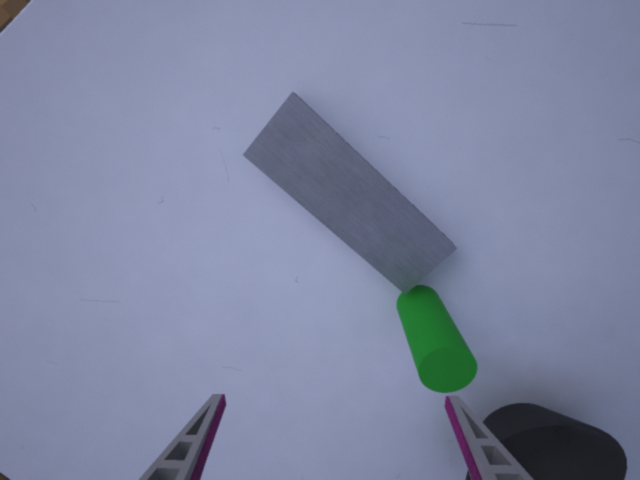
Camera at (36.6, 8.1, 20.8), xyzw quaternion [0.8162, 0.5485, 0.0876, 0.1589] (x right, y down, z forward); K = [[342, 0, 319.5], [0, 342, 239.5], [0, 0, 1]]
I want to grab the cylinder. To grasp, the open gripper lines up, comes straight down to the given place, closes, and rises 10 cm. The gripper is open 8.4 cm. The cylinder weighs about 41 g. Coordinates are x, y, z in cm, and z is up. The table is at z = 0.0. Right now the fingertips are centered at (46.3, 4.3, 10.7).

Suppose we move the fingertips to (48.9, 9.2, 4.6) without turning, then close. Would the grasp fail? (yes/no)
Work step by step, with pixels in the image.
Open fingertips: (356, 322) and (510, 322)
Their height above the table: 4.6 cm
Way in: clear.
The fingers overlap it by 1.9 cm from their tips.
They only catch its edge, so the first finger pushes it aside.
Answer: yes

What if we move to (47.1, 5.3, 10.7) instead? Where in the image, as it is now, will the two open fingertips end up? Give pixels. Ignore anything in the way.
(258, 408) and (476, 410)

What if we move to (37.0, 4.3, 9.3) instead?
(110, 171) and (357, 167)

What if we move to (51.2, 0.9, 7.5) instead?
(230, 434) and (387, 436)

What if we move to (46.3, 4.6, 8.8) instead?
(243, 363) and (437, 364)
